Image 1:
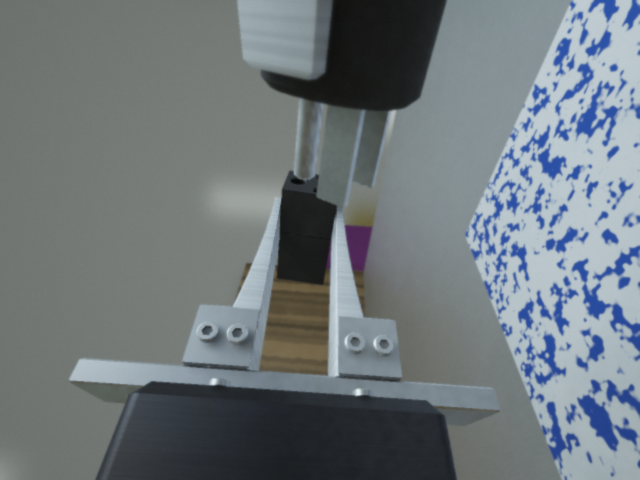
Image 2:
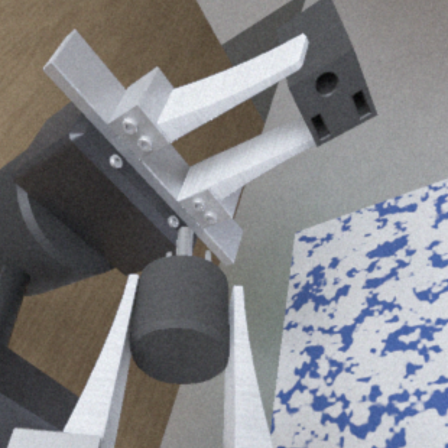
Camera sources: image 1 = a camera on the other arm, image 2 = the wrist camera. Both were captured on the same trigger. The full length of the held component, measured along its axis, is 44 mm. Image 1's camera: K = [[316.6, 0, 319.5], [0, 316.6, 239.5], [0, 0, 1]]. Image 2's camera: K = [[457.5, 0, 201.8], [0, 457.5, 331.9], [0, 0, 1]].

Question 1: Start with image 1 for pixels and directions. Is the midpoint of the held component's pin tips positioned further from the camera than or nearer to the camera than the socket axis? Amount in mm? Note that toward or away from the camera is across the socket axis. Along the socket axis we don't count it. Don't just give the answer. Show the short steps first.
Image 1: tip at (326, 184), socket at (312, 182)
Image 2: tip at (187, 246), socket at (334, 101)
Let g be the gap along the axis, d the offset away from image 1's camera, and s the offset to the right in image 1
s ≈ 4.0 mm
In image 1 it looks 0.0 mm out along the axis: 0.91 g + 0.41 d - 0.01 s = 0.0
In image 2 it looks -54.3 mm across the axis (right is positive): 0.99 d + 0.11 s = -54.3
Solving: g = 25.0 mm, d = -55.3 mm
Answer: Nearer, 55.3 mm

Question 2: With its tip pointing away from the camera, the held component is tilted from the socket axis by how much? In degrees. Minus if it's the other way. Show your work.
If it were straight, the held component would be seen about 66° from end-on
It's seen about 66° from end-on
Its back end leans 66 - 66 = 0°
Answer: 0

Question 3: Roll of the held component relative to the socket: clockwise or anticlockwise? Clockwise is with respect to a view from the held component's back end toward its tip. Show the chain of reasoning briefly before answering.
Across its tip, its midline runs from (295, 173) to (359, 197)
Matched to the socket, that would run from (289, 179) to (363, 189)
So it's rolled about 28° clockwise
Answer: Clockwise

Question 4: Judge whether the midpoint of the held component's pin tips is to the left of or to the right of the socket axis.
Right

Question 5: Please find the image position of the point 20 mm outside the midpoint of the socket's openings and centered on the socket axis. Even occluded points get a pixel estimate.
(318, 133)

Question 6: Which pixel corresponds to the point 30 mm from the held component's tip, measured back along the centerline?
(349, 17)

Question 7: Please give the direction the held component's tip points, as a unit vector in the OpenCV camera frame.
[-0.12, 0.82, 0.56]

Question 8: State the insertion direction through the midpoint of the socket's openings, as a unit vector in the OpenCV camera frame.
[-0.12, 0.82, 0.56]

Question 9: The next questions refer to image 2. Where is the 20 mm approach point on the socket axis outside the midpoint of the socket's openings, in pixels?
(345, 137)

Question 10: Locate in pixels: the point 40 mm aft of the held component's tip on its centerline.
(180, 346)

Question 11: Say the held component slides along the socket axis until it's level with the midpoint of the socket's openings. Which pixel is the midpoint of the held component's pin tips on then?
(190, 199)

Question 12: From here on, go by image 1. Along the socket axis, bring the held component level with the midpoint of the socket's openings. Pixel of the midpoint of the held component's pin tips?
(313, 270)

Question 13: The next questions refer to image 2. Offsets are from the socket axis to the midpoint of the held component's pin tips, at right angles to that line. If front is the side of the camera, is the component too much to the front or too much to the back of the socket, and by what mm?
Too much to the back, 27.2 mm.
